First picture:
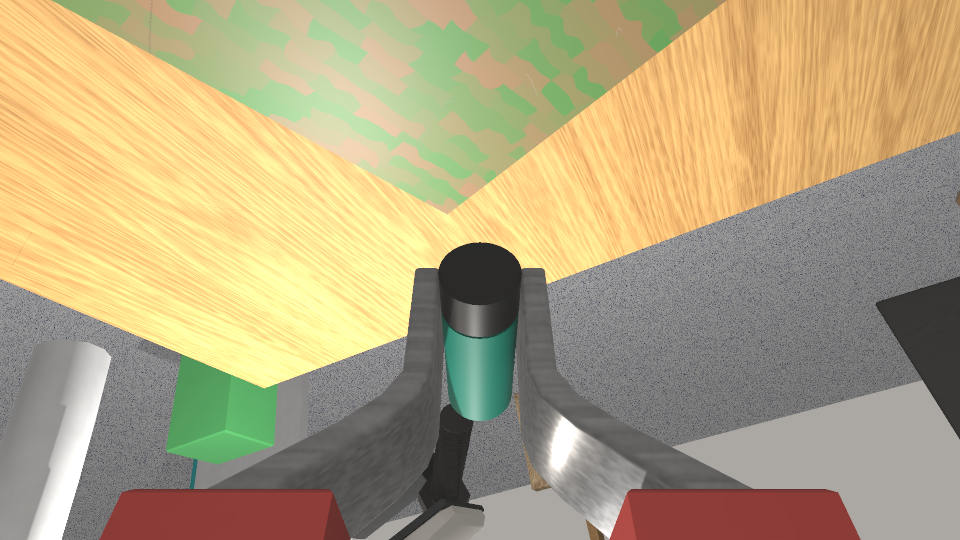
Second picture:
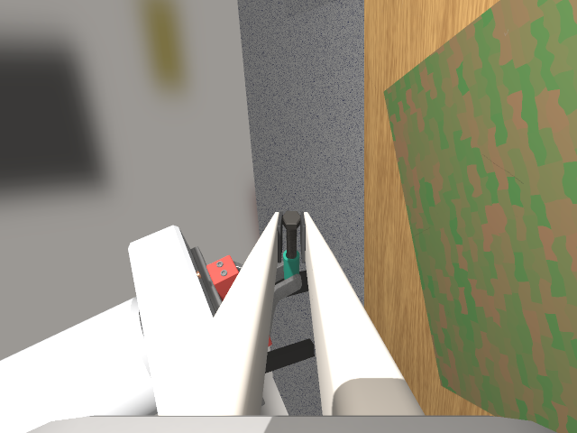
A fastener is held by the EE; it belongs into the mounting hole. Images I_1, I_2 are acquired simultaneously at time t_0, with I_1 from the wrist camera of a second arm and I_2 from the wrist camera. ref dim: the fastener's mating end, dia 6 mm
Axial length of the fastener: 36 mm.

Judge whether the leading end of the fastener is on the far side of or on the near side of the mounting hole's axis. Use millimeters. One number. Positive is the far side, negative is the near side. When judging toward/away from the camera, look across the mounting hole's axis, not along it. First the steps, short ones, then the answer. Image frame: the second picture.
The second picture: tip at (291, 255), mounting hole at (291, 254)
The first picture: tip at (456, 417), mounting hole at (479, 391)
Let g be the gap along the axis, d the offset away from the second picture's camera, and s the offset to the right in the second picture
s ≈ 0.1 mm
In the second picture it looks -0.1 mm out along the axis: 0.64 g + 0.77 d = -0.1
In the first picture it looks 4.2 mm out along the axis: 0.49 g - 0.42 d - 0.77 s = 4.2
Solving: g = 5.0 mm, d = -4.3 mm
Final answer: -4.3

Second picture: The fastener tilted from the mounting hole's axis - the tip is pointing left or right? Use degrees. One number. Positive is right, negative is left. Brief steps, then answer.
Tip at (291, 255)
30 mm back along its center line: (291, 223)
If it were straight, that would be at (291, 218)
The difference has a component of 0.4 px right
At about 1.87 px/mm, that's 0.4 / 1.87 = 0.2 mm
Its back end leans asin(0.2 / 30) = 0° that way
Final answer: 0

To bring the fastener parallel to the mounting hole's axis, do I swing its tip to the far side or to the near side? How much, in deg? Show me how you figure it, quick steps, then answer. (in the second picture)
If it were straight, the fastener would be seen about 40° from end-on
It's seen about 33° from end-on
Its back end leans 40 - 33 = 7° to the near side, so its tip points to the far side
Final answer: Near side, 7 degrees
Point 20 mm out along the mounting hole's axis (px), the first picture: (479, 444)
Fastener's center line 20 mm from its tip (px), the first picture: (448, 469)
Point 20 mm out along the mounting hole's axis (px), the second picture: (291, 232)
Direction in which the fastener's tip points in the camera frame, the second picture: [0.00, 0.66, 0.75]
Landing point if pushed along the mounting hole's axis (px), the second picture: (291, 260)
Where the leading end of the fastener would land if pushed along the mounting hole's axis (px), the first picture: (455, 402)
